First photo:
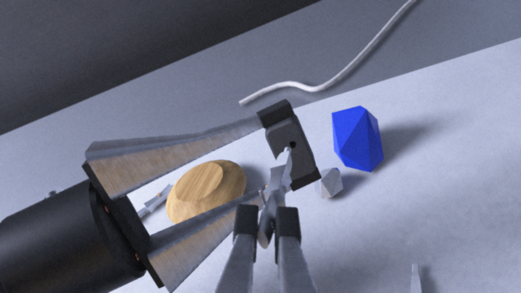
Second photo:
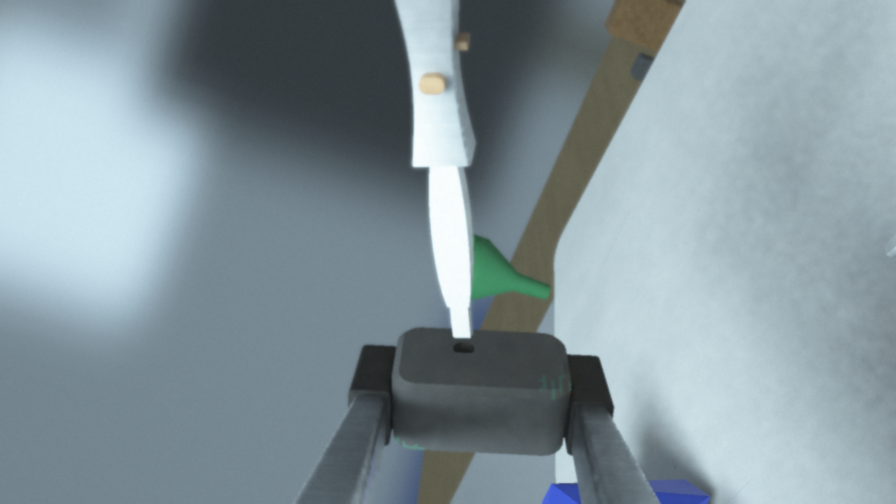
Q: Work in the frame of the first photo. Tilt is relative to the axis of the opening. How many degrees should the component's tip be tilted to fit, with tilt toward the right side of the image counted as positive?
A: -7°

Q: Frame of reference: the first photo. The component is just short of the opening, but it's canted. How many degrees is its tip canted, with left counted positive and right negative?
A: -7°

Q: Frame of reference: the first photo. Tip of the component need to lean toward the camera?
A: Yes

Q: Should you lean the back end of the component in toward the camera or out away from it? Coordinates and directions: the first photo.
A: away

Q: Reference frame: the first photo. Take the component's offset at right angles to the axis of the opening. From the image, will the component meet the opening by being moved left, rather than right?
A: No

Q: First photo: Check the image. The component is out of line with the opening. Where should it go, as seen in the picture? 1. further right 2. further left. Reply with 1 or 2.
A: 1
